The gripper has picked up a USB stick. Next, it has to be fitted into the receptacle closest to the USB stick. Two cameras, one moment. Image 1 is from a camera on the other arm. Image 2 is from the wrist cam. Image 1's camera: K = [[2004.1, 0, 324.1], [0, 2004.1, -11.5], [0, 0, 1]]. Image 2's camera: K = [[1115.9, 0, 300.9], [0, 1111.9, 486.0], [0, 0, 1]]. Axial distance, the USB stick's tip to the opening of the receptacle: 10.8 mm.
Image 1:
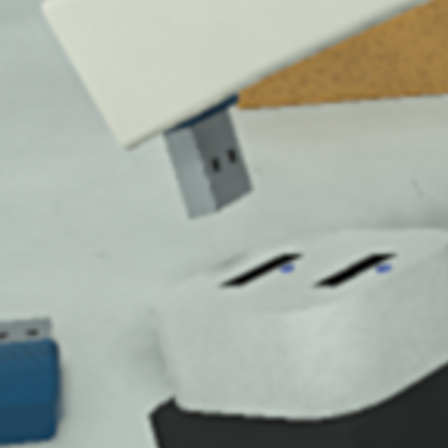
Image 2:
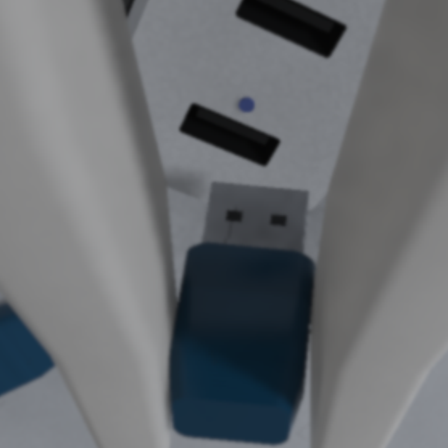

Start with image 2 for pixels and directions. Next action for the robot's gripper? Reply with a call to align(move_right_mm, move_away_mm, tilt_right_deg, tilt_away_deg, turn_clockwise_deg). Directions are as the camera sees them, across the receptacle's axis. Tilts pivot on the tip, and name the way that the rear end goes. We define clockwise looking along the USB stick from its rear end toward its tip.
align(-4.4, -0.7, 3, -4, 23)
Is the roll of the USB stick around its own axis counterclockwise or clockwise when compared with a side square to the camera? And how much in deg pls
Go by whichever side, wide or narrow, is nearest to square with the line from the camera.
counterclockwise, 4°
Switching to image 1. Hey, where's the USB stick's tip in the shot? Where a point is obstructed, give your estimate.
(222, 204)
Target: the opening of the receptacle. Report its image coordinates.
(261, 270)
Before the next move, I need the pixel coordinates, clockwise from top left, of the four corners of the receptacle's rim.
(216, 286), (280, 254), (305, 254), (240, 286)
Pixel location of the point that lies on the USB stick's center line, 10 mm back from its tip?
(199, 133)
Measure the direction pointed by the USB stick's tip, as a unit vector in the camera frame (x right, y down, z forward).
[0.29, 0.95, 0.04]
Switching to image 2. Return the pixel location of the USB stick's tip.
(260, 198)
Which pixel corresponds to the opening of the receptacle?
(230, 135)
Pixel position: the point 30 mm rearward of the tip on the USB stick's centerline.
(234, 392)
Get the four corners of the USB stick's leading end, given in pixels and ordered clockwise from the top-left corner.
(211, 179), (309, 189), (307, 216), (211, 207)
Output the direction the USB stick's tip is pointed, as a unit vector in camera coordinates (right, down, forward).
[0.07, -0.85, 0.53]
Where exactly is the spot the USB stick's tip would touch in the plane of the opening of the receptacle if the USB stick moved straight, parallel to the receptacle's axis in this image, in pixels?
(263, 143)
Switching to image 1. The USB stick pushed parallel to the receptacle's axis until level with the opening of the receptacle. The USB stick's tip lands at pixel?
(242, 281)
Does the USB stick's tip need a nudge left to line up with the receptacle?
no
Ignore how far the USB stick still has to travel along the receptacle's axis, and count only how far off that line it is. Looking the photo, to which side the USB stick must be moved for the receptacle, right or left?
Right
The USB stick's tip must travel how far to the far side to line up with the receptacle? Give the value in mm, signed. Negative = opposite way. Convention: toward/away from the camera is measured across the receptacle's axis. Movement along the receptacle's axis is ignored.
3.5
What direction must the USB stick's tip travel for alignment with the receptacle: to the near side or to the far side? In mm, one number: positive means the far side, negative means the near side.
3.5
